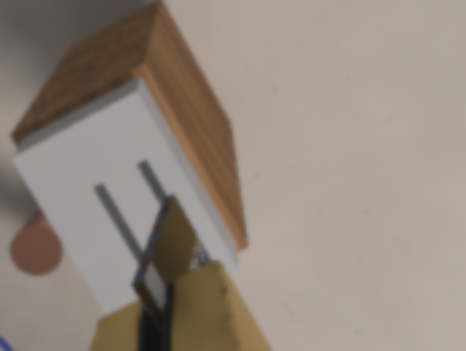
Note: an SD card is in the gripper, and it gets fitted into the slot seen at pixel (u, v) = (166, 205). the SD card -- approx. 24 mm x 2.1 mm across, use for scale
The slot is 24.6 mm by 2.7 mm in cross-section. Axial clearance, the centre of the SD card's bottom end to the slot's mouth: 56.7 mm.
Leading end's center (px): [203, 255]
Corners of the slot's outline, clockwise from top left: [136, 164], [146, 159], [197, 246], [187, 251]
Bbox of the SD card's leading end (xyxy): [163, 192, 241, 317]
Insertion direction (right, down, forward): [-0.01, -0.17, 0.99]
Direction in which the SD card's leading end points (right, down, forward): [0.09, -0.16, 0.98]
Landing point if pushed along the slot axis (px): [200, 150]
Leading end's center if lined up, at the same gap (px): [156, 330]

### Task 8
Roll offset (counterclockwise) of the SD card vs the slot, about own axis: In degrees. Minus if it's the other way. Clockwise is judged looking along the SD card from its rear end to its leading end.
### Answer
0

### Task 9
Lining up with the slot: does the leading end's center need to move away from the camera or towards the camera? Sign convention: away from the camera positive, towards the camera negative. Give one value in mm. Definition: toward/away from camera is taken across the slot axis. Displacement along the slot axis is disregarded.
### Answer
13.9

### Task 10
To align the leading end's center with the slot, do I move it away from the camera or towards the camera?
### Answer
Away

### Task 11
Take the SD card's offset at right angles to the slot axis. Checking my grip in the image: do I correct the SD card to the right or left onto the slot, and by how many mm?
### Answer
Left, 7.4 mm

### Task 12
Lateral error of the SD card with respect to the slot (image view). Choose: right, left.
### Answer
Right
